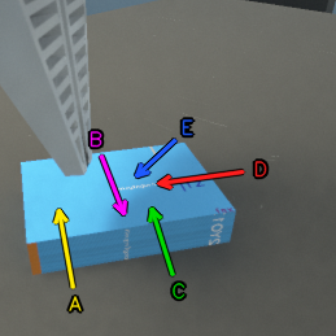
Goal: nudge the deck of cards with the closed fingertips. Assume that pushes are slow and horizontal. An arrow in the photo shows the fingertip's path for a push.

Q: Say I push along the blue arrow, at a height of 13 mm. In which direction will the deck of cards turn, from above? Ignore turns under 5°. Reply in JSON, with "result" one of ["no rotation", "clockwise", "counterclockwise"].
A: {"result": "clockwise"}
